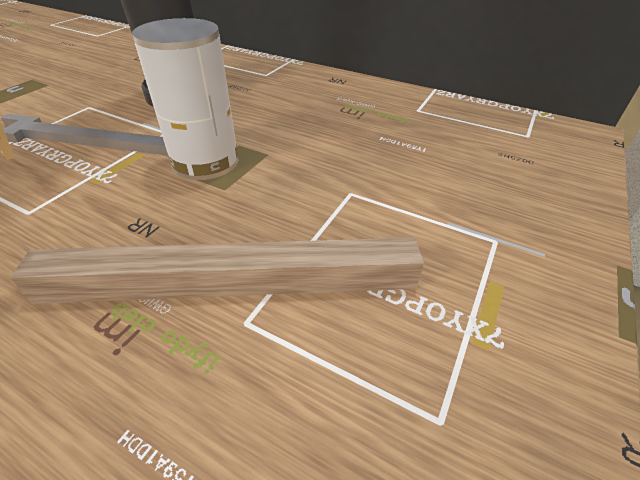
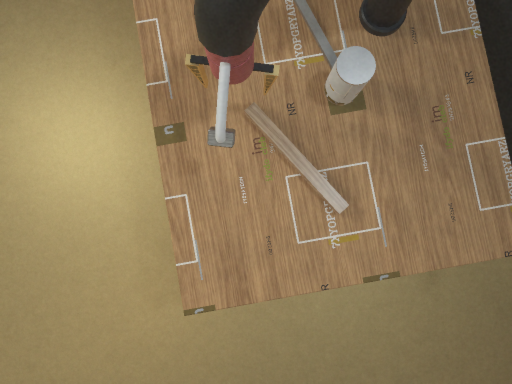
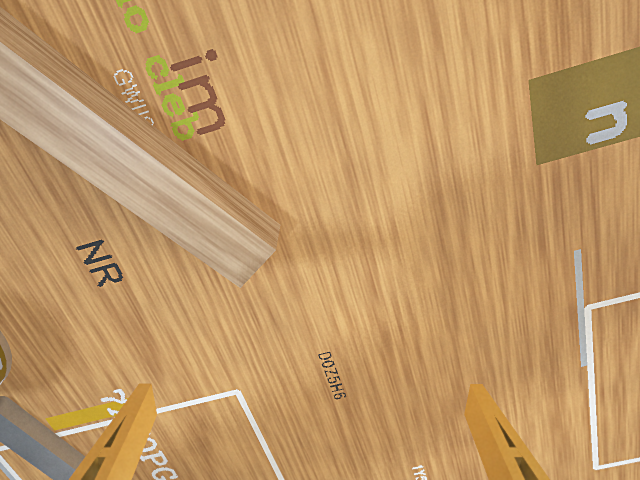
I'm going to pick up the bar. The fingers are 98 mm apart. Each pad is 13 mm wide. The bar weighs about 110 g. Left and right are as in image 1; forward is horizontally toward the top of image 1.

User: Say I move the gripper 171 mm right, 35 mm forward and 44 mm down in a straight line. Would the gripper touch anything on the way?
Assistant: No.
